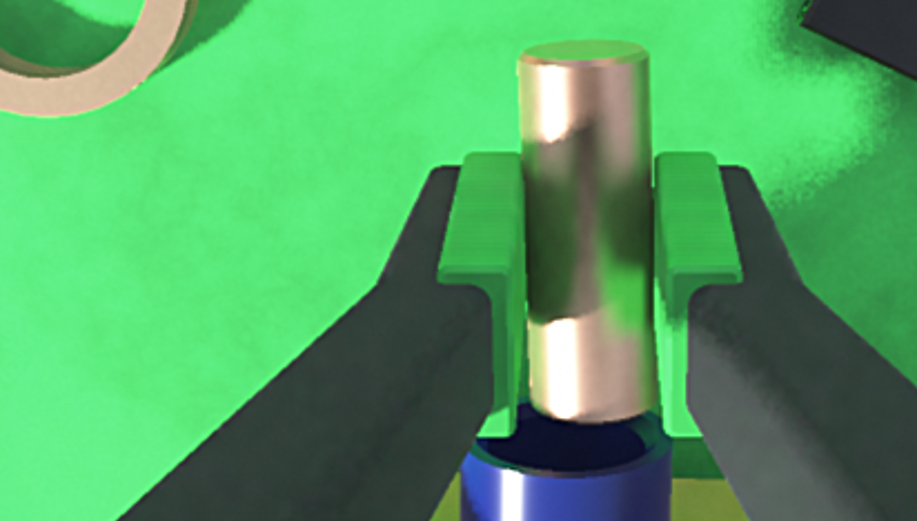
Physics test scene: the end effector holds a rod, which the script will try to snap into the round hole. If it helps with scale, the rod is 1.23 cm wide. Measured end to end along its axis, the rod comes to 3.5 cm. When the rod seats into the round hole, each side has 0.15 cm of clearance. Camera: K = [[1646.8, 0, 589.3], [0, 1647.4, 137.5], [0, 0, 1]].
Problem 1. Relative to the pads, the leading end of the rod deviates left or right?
Right
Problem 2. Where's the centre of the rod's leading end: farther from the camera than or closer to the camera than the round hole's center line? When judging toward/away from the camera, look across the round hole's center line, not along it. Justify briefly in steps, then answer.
Leading end at (594, 402), round hole at (566, 433)
Gap along the axis ≈ 2.4 mm
Pushed straight in, it lands at (594, 425)
Its miss has a component of 8.2 px farther from the camera
Scale that way ≈ 4.07 px/mm
Offset = 8.2 / 4.07 = 2.0 mm
=> Farther
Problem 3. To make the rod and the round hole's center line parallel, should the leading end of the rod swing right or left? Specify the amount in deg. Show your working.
Leading end at (594, 402)
30 mm back along its center line: (585, 99)
If it were straight, that would be at (600, 99)
The difference has a component of 14.8 px left
At about 10.76 px/mm, that's 14.8 / 10.76 = 1.4 mm
Its tail end leans asin(1.4 / 30) = 3° that way, so its leading end points right
=> 3 degrees left
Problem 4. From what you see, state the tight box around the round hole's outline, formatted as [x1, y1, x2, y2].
[486, 403, 645, 466]
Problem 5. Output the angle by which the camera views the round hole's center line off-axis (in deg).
67
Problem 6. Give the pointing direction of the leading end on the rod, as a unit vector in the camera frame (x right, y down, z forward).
[0.03, 0.97, 0.22]
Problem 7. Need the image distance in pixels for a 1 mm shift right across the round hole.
10.4
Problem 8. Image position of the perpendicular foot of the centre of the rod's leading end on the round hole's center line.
(566, 410)
